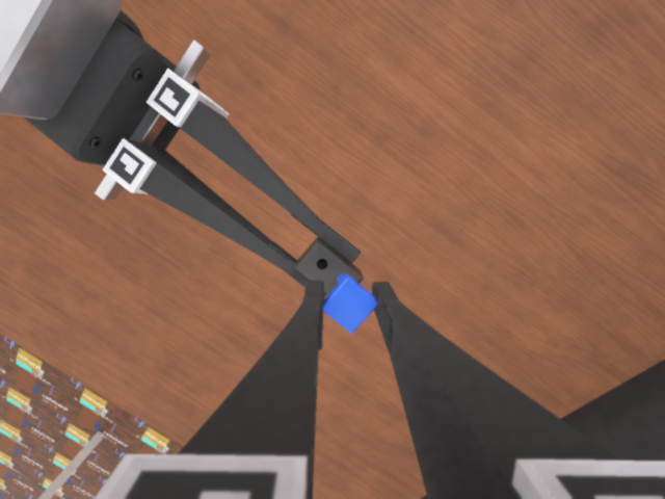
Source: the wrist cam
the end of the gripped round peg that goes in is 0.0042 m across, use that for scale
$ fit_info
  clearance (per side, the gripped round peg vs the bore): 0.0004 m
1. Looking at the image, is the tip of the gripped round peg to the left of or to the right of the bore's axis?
Right

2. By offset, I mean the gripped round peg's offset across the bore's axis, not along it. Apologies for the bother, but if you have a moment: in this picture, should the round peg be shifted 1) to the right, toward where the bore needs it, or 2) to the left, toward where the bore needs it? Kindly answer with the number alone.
2

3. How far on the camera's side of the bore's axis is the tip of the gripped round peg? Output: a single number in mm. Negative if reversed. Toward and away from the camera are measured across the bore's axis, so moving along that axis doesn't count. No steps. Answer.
-5

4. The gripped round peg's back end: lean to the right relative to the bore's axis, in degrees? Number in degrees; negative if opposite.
1

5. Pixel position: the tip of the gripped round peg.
(342, 278)

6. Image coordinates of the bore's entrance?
(322, 264)

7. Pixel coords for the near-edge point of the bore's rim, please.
(321, 258)

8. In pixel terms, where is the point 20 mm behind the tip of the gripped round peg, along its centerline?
(347, 294)

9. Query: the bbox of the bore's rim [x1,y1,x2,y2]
[316, 258, 328, 269]

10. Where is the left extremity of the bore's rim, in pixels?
(316, 264)

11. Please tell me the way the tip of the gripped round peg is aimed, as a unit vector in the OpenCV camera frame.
[-0.05, -0.21, 0.98]

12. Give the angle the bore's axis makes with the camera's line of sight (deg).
15°

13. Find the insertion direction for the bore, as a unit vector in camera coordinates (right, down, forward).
[-0.03, -0.21, 0.98]

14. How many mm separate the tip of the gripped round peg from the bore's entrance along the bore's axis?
Can't tell exactly from nearly end-on: roughly 0 to 10 mm. A look from the side would settle it.

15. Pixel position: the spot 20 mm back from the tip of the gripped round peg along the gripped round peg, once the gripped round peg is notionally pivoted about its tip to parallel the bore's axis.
(345, 295)

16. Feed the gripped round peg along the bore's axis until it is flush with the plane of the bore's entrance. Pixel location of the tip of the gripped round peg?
(341, 273)

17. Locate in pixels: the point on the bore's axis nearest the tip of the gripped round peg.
(322, 269)
